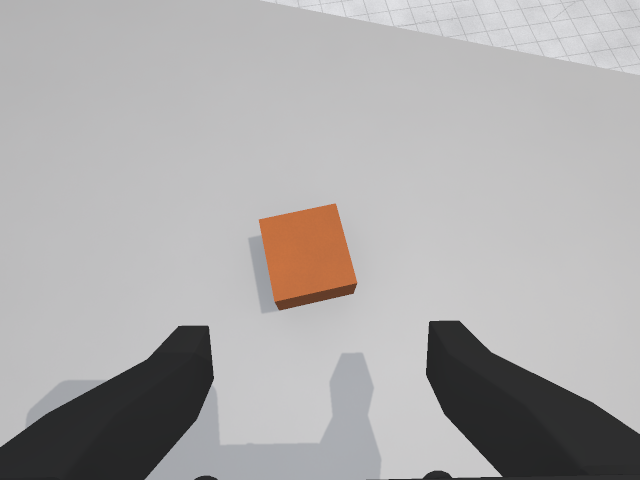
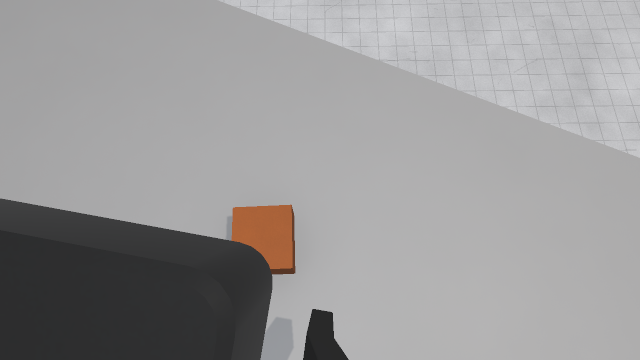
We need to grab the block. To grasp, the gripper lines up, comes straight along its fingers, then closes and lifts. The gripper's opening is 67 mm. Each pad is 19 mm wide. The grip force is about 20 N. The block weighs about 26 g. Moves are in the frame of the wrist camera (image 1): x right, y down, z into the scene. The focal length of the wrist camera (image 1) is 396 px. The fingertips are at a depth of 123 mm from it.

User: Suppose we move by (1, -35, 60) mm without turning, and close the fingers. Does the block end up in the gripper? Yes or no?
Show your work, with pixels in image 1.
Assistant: Open fingertips: (248, 240) and (394, 237)
Their height above the table: 14 mm
Way in: clear.
The fingers overlap it by 15 mm from their tips.
Width at the pads: 37 mm
Once gripped, the pads press on it head-on.
Weight: about 26 g
Center of mass: (307, 257)
The pads can hold that.
Answer: Yes
